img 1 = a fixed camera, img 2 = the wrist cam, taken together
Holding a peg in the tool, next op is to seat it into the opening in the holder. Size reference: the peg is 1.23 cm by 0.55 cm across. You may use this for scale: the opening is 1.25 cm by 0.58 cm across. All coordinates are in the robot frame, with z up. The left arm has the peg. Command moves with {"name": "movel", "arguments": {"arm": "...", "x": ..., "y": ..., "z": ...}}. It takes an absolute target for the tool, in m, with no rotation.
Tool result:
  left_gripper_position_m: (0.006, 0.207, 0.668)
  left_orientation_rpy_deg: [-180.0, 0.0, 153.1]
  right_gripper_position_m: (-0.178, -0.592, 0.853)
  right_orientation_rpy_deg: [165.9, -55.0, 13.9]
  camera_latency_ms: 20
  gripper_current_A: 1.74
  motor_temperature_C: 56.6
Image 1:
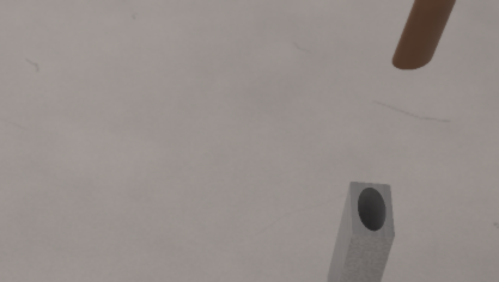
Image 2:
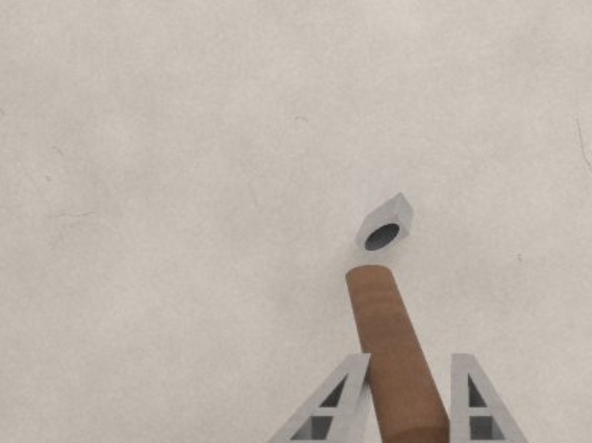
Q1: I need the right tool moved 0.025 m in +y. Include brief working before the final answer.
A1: Now at (-0.178, -0.592, 0.853)
Move by (0.000, 0.025, 0.000)
x: -0.178 + 0.000 = -0.178
y: -0.592 + 0.025 = -0.567
z: 0.853 + 0.000 = 0.853
Final answer: {"name": "movel", "arguments": {"arm": "right", "x": -0.178, "y": -0.567, "z": 0.853}}
